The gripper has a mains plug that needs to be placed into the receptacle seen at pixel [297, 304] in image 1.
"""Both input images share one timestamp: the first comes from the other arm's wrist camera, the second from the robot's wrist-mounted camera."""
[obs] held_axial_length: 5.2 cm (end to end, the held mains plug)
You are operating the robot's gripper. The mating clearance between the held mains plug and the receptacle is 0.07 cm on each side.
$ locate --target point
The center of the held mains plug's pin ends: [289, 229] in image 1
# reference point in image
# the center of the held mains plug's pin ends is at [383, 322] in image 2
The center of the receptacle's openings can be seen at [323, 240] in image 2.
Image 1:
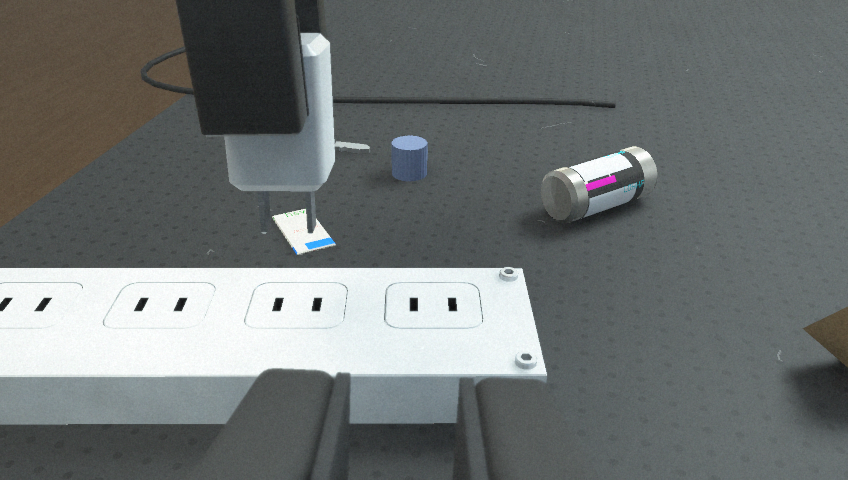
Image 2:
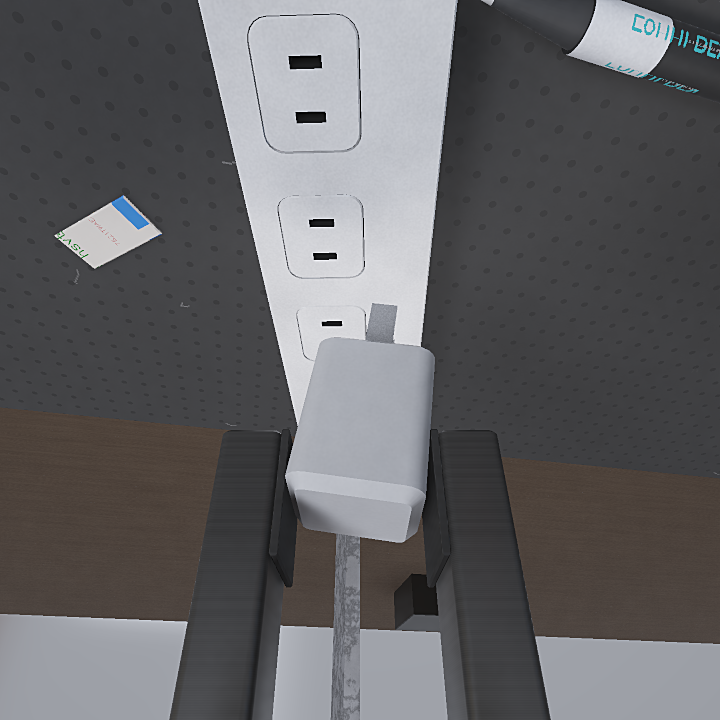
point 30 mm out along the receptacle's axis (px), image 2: [318, 308]
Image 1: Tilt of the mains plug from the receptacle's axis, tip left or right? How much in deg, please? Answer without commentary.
left, 1°
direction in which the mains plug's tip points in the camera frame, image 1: [0.00, 0.92, 0.40]
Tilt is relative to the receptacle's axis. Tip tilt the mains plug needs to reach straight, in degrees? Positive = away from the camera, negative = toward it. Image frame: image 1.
+8°
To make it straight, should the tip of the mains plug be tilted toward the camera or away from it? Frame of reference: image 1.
The tip should be tilted 8° away from the camera.
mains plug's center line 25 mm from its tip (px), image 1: [282, 142]
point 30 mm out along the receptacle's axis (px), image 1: [289, 225]
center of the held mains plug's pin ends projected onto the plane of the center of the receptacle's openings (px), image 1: [300, 339]
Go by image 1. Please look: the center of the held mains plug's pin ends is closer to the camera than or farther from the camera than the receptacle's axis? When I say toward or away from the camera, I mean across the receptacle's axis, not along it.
closer
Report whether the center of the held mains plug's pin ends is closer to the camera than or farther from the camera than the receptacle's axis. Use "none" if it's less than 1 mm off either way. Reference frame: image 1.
closer
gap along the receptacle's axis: 38.9 mm
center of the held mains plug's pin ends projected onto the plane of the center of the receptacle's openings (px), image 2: [380, 230]
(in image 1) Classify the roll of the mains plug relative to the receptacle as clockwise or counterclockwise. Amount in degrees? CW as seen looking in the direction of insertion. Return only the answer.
clockwise, 1°
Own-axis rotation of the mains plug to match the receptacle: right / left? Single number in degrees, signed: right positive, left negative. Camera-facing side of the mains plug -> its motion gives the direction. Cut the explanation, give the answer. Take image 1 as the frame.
1
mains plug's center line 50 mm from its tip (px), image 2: [354, 509]
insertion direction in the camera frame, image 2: [0.00, -0.78, 0.63]
